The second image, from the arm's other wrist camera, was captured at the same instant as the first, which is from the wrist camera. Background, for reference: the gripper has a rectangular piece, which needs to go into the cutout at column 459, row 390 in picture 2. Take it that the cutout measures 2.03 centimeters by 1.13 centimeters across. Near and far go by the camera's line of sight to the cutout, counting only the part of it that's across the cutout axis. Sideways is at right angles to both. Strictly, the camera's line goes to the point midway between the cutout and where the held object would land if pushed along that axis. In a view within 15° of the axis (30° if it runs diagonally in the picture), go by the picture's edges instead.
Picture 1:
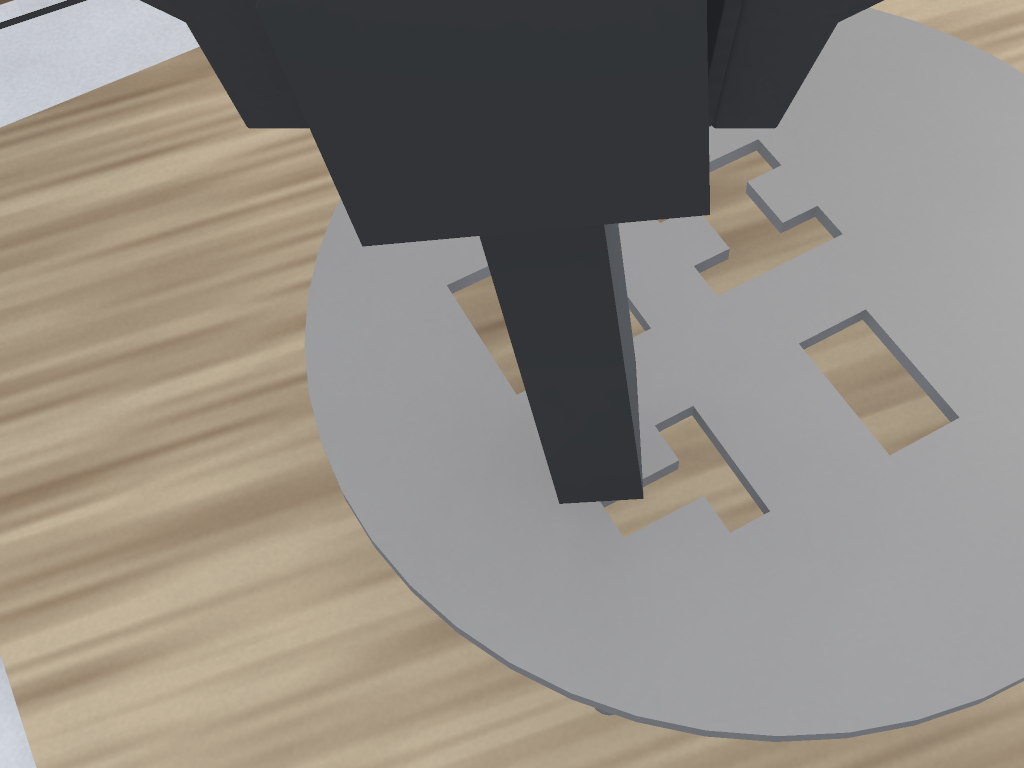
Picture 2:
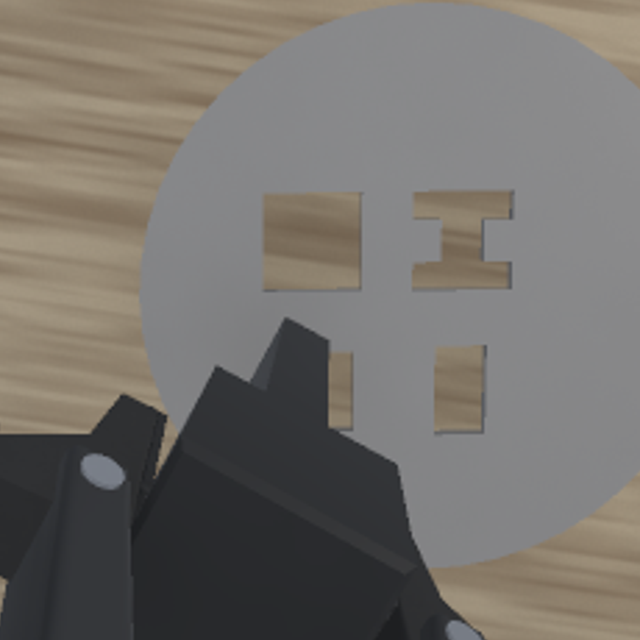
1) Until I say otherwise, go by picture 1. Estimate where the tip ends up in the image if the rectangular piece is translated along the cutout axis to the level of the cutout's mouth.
(598, 461)
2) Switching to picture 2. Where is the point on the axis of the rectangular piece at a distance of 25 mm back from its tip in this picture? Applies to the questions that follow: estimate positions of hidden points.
(277, 407)
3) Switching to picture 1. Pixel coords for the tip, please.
(598, 430)
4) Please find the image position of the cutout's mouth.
(877, 379)
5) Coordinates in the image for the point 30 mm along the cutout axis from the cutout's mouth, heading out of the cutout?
(928, 243)
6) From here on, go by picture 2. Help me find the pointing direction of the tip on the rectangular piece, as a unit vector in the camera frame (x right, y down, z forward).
[0.10, -0.11, 0.99]
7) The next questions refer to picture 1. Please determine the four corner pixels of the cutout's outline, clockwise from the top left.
(798, 343), (865, 309), (959, 417), (889, 455)
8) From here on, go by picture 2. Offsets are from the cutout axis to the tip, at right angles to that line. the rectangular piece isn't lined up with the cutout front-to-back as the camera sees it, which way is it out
forward, toward the camera
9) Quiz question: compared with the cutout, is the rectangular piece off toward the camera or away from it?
Toward it
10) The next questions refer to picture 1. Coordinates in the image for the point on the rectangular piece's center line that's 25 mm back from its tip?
(578, 329)
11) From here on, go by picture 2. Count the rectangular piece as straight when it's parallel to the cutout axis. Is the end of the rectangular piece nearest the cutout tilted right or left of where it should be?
right
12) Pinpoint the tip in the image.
(285, 367)
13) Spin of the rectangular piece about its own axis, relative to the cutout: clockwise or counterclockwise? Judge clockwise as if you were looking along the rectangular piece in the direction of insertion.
Clockwise
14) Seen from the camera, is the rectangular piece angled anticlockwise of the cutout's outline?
No
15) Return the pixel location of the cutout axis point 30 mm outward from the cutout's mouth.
(501, 442)
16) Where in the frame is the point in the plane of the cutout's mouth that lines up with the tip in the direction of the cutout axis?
(284, 356)
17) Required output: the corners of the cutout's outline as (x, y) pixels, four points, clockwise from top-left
(435, 346), (486, 345), (484, 434), (433, 434)
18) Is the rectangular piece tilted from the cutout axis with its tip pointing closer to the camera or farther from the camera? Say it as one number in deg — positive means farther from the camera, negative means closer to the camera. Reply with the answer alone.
3
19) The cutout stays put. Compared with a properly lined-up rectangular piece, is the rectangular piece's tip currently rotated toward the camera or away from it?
The tip is rotated 3° away from the camera.
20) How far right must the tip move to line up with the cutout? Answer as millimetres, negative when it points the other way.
31.4
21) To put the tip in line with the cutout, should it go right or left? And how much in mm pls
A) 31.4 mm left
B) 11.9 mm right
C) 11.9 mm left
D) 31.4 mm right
D
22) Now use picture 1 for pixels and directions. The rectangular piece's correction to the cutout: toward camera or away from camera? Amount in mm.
Away from camera, 20.8 mm.
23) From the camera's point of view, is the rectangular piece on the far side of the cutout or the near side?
The near side
